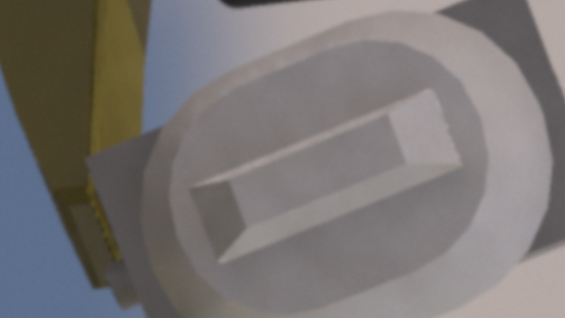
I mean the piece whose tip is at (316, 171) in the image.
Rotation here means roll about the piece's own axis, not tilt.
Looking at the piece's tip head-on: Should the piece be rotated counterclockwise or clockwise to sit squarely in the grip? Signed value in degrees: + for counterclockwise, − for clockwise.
-16
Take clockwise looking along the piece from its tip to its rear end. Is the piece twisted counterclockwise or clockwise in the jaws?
counterclockwise
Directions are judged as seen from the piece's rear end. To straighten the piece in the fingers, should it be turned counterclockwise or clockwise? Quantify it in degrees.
counterclockwise, 16 deg
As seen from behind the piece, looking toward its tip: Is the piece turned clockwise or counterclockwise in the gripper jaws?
clockwise
